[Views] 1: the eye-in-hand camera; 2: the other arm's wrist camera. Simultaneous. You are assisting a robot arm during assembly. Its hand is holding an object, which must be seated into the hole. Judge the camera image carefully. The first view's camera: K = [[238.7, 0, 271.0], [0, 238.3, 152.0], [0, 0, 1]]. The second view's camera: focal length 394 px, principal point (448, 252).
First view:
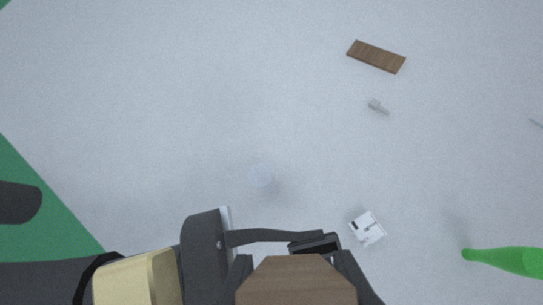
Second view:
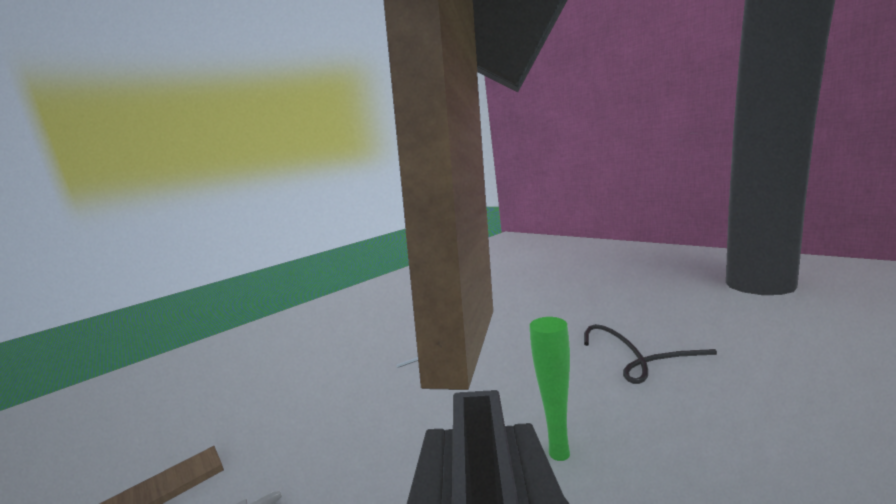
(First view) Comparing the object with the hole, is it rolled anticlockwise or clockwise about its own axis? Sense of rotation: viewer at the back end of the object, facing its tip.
clockwise
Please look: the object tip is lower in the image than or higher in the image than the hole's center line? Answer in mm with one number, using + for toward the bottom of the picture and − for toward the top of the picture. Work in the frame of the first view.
2
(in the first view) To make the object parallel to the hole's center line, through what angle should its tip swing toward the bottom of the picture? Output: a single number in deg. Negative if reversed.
-1
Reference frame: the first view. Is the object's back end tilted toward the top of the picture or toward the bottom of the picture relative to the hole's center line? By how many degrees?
1° up
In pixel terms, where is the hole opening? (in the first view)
(315, 251)
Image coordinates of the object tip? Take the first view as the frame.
(292, 260)
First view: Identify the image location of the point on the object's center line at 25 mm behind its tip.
(293, 267)
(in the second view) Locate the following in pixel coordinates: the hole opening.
(480, 442)
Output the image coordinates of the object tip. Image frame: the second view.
(465, 342)
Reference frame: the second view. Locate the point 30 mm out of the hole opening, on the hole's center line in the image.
(468, 294)
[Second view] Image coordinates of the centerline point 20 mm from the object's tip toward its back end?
(454, 202)
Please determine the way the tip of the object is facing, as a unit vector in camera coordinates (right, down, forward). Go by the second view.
[0.08, 0.99, 0.14]
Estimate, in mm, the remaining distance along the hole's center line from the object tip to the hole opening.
27 mm
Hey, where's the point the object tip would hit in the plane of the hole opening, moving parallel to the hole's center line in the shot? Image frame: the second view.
(478, 495)
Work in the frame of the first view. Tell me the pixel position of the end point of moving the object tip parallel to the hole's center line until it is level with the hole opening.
(297, 253)
